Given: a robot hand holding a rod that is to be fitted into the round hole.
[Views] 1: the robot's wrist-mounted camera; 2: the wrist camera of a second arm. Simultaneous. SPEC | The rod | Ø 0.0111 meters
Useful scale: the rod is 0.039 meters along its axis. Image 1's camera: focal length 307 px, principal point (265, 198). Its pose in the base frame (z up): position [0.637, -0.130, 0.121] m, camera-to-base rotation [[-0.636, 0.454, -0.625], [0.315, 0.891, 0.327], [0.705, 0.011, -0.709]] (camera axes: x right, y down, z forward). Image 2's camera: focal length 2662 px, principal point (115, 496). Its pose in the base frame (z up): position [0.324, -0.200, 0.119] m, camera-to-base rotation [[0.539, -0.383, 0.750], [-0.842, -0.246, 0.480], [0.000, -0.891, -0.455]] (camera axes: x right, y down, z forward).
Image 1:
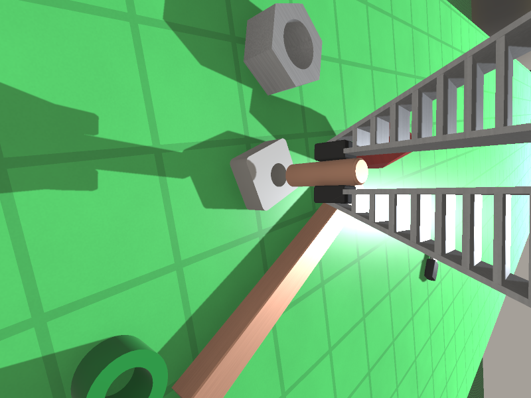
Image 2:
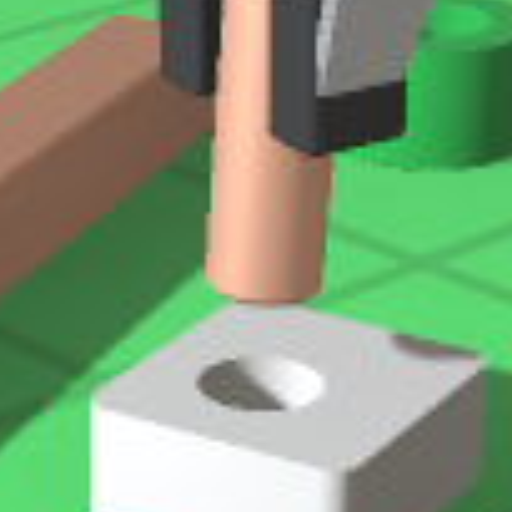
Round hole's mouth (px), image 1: (279, 175)
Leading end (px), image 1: (292, 175)
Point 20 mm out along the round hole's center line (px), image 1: (310, 173)
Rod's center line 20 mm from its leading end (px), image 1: (324, 173)
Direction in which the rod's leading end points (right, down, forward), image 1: [-0.67, -0.01, 0.75]
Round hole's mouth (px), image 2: (260, 383)
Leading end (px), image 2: (263, 288)
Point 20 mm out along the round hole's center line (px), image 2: (266, 185)
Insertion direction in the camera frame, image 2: [0.00, 0.89, 0.45]
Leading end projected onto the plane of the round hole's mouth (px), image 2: (261, 379)
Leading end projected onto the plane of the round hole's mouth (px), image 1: (278, 176)
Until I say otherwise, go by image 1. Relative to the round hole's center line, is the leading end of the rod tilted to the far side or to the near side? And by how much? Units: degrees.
Far side, 3.1°
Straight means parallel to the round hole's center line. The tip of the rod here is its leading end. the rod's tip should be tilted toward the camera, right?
yes
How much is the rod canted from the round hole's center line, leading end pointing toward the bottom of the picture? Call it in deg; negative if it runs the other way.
0.2
